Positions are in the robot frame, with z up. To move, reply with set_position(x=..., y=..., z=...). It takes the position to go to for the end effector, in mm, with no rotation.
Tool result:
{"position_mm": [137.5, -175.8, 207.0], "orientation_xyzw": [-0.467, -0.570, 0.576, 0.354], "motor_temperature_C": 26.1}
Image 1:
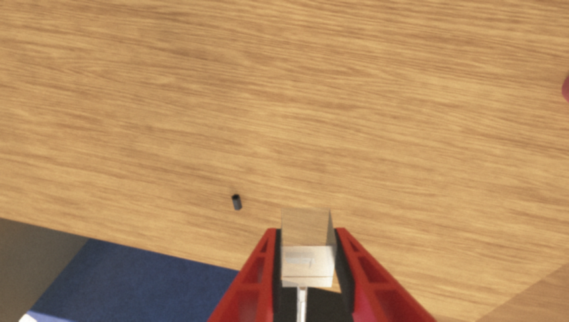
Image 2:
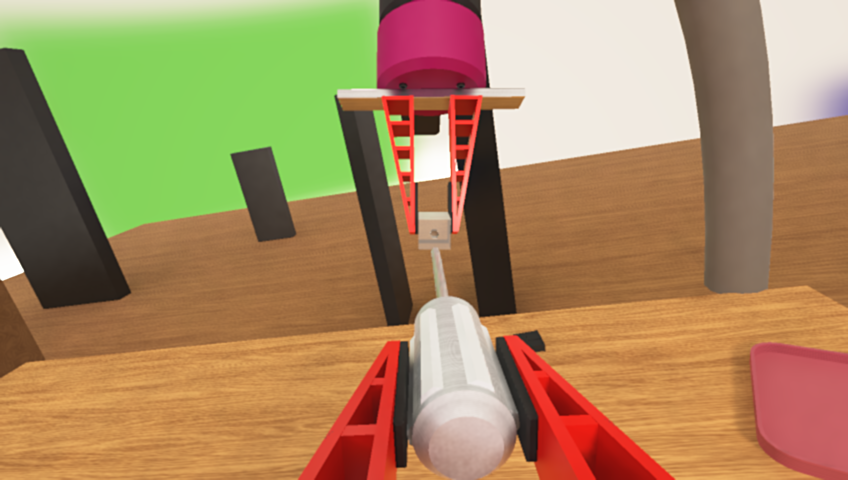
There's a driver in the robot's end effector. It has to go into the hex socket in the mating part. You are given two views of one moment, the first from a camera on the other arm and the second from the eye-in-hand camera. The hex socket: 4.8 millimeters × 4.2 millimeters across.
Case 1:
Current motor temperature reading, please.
26.1 C
